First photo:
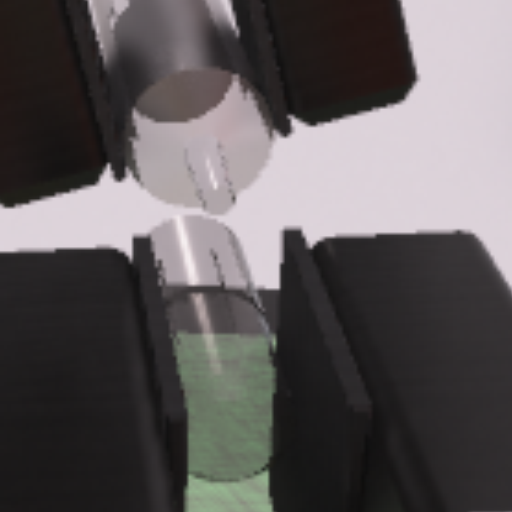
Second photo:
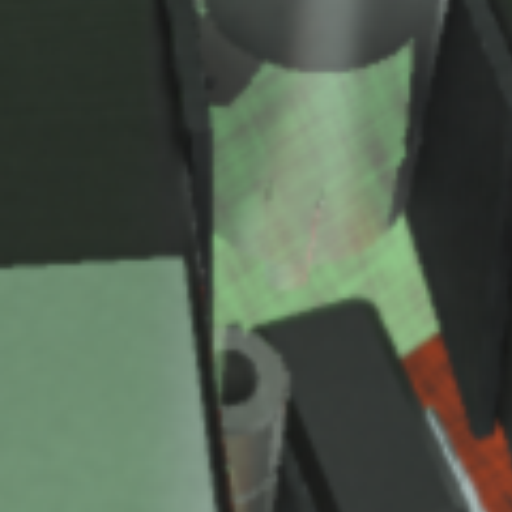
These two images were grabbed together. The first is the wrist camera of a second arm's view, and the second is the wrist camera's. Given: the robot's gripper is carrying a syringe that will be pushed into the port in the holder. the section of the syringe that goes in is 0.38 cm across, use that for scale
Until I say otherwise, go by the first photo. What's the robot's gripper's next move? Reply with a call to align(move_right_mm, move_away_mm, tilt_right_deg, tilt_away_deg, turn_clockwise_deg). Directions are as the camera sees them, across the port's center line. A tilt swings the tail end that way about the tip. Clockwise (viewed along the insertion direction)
align(-4.0, -1.7, 0, 0, 0)
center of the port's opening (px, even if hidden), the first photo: (187, 263)
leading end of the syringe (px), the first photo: (218, 201)
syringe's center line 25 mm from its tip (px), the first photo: (182, 90)
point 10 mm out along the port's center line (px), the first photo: (173, 206)
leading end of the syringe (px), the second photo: (286, 272)
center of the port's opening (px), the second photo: (227, 377)
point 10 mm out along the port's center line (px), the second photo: (232, 310)
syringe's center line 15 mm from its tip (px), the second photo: (298, 150)
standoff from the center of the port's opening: 1.2 cm
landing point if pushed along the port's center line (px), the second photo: (277, 354)
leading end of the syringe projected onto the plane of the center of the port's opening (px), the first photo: (239, 267)
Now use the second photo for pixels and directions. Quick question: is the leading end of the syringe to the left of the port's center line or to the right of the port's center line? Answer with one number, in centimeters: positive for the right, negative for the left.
0.4
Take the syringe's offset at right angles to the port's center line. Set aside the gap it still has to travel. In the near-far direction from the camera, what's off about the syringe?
It's too far from the camera.
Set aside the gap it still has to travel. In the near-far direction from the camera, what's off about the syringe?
It's too far from the camera.
